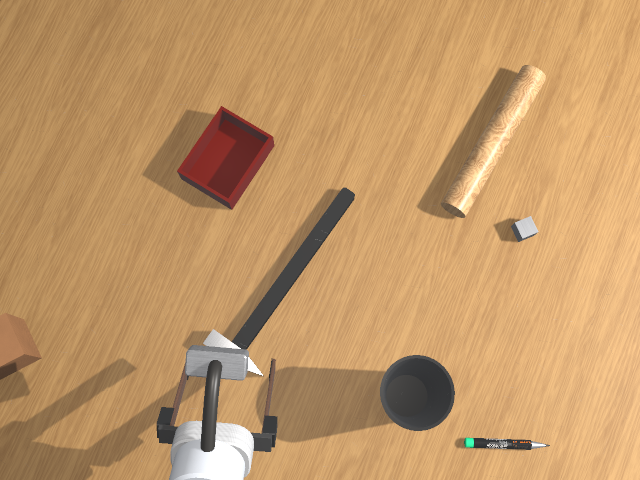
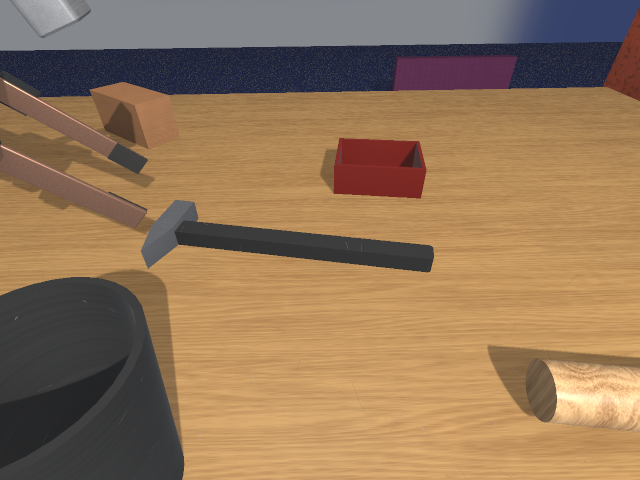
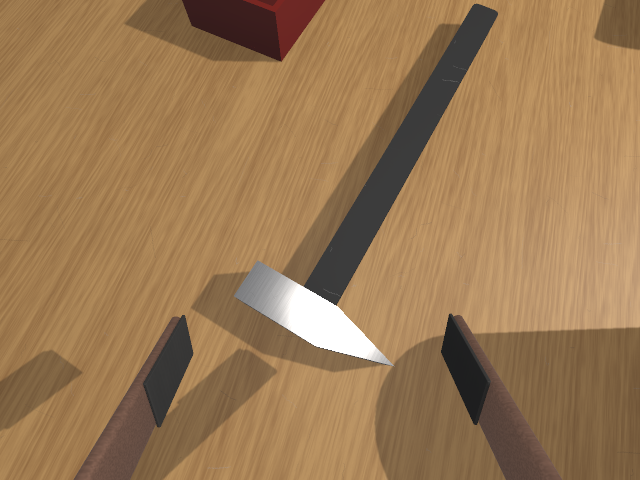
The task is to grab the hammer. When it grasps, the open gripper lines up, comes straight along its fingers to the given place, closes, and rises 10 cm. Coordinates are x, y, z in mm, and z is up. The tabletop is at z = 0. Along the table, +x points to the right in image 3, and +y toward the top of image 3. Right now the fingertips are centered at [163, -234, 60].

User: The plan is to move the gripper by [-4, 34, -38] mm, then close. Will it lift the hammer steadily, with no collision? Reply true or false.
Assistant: false

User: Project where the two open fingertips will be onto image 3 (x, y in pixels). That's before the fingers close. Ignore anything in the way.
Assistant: [218, 268] and [400, 268]

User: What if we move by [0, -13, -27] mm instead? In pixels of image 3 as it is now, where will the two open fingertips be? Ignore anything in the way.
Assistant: [208, 369] and [425, 368]

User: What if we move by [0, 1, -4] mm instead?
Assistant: [194, 333] and [440, 331]

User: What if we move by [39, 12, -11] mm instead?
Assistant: [299, 305] and [526, 304]

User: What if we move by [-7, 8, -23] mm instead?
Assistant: [196, 318] and [408, 317]

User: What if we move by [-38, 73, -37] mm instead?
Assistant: [161, 197] and [332, 197]

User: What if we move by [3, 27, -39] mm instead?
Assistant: [231, 282] and [415, 281]
